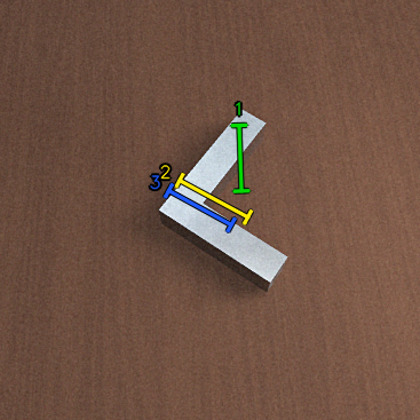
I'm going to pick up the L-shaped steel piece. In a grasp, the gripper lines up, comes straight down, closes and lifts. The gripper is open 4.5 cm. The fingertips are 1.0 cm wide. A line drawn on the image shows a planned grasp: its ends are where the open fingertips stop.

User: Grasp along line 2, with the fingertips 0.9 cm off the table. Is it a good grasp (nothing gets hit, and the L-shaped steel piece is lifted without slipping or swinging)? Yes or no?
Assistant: Yes
